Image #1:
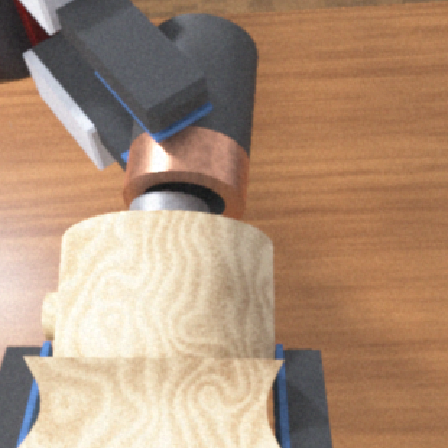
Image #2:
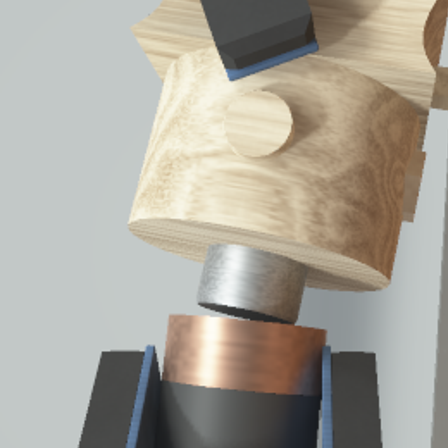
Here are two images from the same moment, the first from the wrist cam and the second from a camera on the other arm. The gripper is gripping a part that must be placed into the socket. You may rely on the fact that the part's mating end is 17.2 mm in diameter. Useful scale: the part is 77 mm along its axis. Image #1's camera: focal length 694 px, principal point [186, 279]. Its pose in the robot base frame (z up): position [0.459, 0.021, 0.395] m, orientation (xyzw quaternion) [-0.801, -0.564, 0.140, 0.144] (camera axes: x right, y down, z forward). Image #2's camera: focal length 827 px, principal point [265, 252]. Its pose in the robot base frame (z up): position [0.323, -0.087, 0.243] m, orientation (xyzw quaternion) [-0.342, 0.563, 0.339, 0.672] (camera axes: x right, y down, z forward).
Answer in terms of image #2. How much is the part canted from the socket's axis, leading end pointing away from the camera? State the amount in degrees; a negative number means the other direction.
-3
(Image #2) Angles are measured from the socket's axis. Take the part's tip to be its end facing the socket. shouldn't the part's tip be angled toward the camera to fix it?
no
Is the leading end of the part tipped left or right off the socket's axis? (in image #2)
left
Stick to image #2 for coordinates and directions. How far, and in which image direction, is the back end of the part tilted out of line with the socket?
7° to the right
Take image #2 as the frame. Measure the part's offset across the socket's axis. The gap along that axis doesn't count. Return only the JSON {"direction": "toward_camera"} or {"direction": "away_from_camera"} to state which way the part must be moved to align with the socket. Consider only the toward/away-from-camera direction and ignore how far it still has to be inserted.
{"direction": "away_from_camera"}
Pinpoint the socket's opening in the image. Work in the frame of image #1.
[183, 202]
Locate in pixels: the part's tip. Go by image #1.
[169, 206]
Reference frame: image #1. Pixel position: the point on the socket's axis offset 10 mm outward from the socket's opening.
[178, 244]
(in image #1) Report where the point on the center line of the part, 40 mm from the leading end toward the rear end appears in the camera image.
[163, 392]
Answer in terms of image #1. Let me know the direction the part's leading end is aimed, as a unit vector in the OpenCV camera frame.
[0.02, -0.96, 0.28]
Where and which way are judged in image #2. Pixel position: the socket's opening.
[248, 322]
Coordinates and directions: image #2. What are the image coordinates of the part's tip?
[245, 314]
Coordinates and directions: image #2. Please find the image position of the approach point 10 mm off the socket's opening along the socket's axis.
[253, 264]
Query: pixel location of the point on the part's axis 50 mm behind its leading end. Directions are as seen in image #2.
[307, 38]
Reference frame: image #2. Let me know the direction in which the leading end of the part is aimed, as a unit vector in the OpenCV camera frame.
[-0.21, 0.96, -0.18]
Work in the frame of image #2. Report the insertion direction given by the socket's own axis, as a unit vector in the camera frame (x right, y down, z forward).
[-0.10, 0.99, -0.12]
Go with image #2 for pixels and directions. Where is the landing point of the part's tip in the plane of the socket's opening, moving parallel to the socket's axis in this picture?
[244, 321]
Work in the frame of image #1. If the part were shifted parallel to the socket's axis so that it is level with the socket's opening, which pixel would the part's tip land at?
[169, 201]
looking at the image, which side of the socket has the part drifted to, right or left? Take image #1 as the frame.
left
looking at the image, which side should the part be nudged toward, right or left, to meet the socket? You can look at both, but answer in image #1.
right
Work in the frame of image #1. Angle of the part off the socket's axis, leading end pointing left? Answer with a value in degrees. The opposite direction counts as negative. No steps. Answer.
5
